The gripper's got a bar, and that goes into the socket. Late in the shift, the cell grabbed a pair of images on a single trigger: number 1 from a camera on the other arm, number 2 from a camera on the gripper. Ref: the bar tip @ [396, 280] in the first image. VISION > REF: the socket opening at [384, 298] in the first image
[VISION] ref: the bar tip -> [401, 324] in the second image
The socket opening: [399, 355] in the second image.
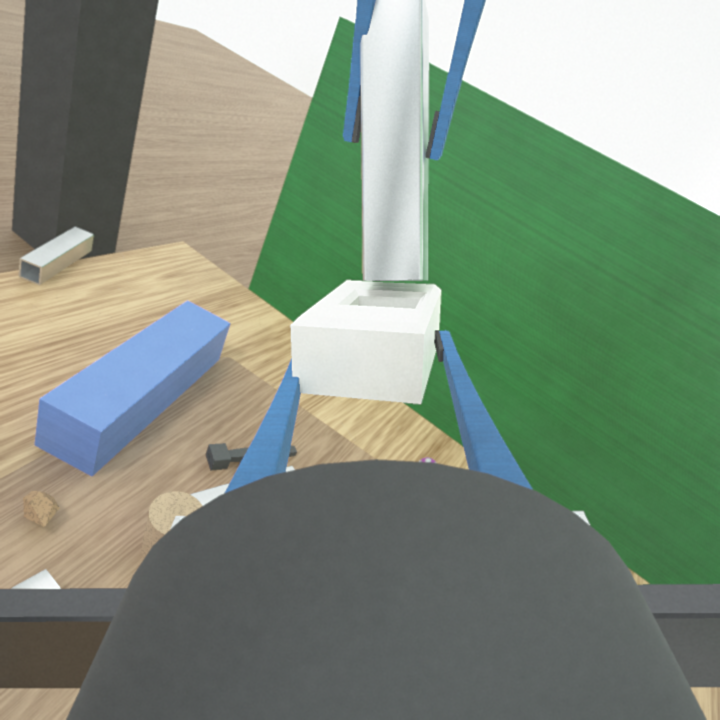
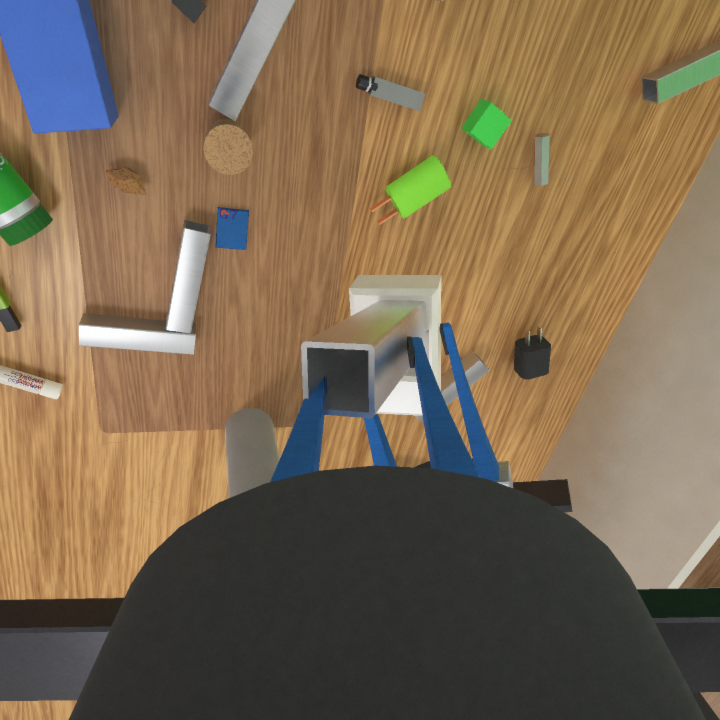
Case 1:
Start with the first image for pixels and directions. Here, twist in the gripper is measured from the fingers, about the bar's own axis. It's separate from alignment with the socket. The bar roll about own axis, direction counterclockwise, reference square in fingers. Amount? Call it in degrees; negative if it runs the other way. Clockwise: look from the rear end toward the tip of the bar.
-1.1

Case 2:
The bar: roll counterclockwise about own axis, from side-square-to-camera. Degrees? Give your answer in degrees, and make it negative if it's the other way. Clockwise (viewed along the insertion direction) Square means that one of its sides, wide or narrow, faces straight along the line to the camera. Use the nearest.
-8.5

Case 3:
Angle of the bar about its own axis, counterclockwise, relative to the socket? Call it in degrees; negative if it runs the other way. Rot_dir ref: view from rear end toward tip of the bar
0.0

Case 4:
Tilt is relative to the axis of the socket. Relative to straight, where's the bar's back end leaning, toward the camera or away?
It's leaning away from the camera.

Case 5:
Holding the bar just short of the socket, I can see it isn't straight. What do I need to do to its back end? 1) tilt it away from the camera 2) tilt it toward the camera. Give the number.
2

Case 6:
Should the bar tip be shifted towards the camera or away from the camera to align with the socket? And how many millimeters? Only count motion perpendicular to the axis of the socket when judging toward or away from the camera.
15.0 mm towards

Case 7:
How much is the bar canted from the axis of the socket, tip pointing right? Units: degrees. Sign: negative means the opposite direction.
+1.7

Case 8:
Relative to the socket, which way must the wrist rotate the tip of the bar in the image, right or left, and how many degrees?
Left, 1.7 degrees
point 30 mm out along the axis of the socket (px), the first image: [386, 200]
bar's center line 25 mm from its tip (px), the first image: [396, 205]
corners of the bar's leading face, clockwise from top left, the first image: [361, 280], [422, 279], [428, 280], [373, 281]
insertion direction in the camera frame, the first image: [-0.01, 0.95, 0.32]
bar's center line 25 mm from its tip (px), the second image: [388, 335]
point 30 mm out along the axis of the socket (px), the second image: [389, 387]
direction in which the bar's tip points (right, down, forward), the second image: [0.26, -0.23, 0.94]
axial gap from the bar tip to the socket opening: 3.0 mm
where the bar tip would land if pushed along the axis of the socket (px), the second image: [402, 321]
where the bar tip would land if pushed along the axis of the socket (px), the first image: [396, 289]
